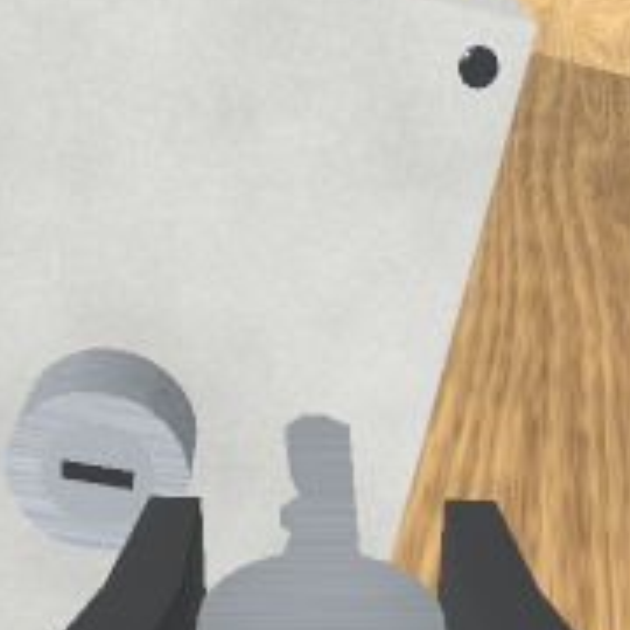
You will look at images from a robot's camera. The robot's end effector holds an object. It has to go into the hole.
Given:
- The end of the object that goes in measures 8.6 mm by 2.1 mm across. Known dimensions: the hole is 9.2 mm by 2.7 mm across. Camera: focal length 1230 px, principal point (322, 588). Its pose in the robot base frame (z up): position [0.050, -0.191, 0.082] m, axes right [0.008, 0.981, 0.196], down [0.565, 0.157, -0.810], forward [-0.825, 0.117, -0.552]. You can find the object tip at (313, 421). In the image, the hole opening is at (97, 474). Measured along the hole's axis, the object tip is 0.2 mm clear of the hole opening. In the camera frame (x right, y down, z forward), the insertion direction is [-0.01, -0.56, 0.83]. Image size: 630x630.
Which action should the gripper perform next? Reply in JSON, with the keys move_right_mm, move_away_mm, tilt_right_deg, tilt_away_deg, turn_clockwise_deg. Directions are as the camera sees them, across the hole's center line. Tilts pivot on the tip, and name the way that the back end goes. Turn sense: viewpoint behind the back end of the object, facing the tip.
{"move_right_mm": -25.9, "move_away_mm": 12.5, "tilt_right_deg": -1, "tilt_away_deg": -2, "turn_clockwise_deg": 11}
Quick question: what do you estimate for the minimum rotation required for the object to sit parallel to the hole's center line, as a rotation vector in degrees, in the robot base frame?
[0, -2, -1]
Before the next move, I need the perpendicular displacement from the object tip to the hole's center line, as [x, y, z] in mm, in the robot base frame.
[0.0, -25.7, -12.8]
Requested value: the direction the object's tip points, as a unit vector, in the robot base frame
[-1.00, -0.02, 0.04]
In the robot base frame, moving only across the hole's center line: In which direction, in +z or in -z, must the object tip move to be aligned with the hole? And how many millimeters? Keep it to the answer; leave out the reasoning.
12.8 mm -z
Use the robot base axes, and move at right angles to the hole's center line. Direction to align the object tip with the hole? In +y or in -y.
-y
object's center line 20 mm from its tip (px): (316, 509)
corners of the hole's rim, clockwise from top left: (62, 459), (134, 471), (132, 489), (60, 477)
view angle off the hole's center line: 31°
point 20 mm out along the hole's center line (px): (72, 560)
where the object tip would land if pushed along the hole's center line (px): (313, 420)
